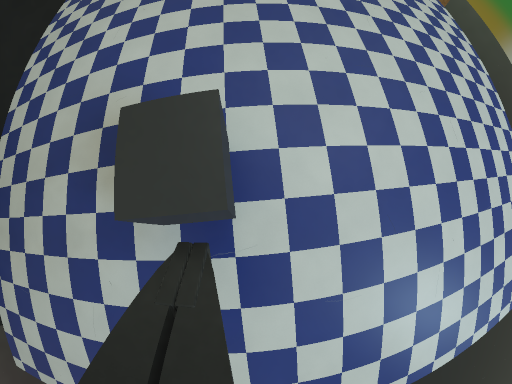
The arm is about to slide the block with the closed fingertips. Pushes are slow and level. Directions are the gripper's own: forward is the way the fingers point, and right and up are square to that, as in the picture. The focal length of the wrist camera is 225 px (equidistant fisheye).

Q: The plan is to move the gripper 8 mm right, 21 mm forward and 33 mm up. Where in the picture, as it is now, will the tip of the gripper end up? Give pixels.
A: (210, 177)

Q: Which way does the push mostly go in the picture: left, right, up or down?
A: up

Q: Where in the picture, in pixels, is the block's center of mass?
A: (183, 169)

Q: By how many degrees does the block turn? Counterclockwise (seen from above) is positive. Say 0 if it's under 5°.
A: 22
